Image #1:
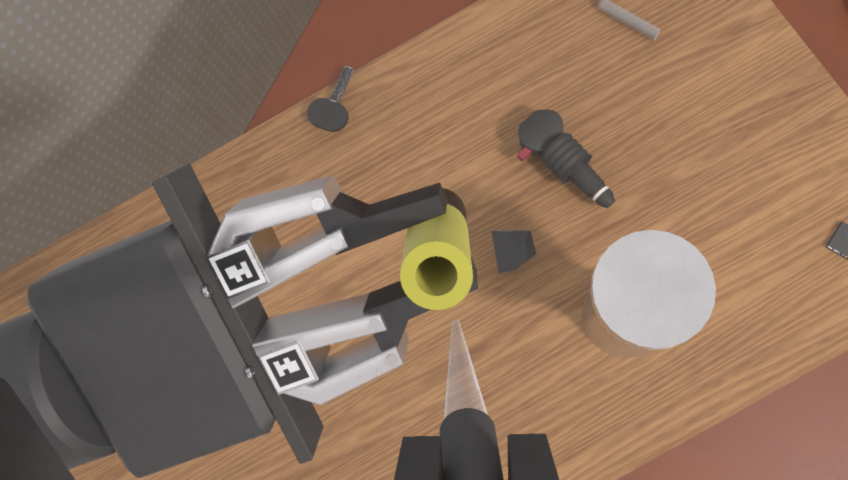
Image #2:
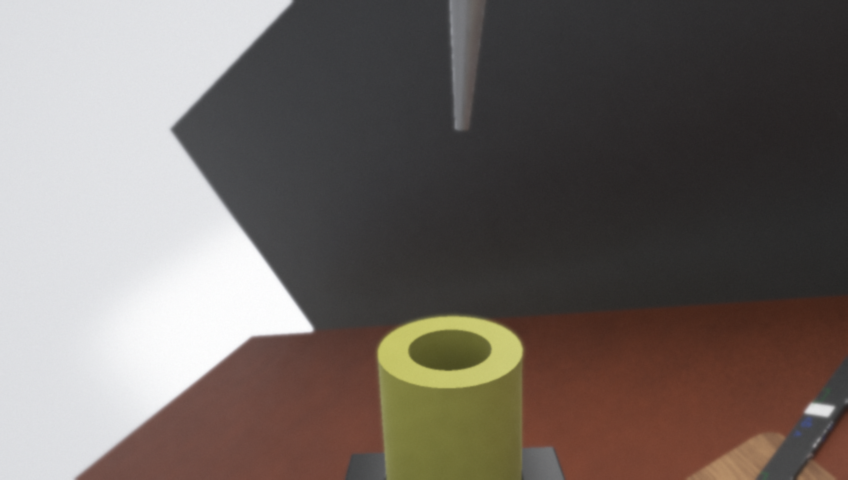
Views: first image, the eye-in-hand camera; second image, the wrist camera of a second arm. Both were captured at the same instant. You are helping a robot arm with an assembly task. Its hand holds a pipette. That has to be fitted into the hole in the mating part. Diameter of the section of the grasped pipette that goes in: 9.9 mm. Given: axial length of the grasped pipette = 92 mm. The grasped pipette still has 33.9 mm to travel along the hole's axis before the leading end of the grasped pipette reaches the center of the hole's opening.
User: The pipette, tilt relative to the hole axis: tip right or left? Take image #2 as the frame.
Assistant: left

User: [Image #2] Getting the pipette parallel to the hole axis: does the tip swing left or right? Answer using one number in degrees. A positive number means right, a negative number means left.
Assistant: 3.9

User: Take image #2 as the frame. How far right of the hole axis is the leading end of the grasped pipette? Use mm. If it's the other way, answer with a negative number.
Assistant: 2.8

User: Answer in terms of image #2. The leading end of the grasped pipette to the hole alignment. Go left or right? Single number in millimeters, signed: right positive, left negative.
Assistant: -2.8

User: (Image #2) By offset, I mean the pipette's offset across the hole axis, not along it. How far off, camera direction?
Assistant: 4.8 mm too far from the camera.

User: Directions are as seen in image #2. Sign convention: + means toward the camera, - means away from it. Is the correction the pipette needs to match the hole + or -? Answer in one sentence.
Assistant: The correction is +.
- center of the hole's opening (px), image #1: (436,276)
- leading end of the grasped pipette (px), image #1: (455,322)
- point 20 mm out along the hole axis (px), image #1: (435,300)
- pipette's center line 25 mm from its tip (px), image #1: (460,370)
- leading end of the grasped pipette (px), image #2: (461,129)
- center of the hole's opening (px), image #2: (449,349)
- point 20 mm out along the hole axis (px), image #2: (445,229)
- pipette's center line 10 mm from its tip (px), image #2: (464,60)
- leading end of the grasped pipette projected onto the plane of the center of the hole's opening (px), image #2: (466,334)
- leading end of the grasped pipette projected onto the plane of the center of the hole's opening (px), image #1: (454,278)

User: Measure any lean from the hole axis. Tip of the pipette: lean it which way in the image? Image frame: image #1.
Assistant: Right

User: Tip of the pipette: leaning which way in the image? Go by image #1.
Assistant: Left

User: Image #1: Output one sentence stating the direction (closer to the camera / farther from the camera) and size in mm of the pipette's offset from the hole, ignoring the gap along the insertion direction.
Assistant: The pipette is 0.9 mm farther from the camera.

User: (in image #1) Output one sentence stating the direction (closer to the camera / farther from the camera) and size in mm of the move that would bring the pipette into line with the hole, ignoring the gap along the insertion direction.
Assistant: Move it 0.9 mm closer to the camera.
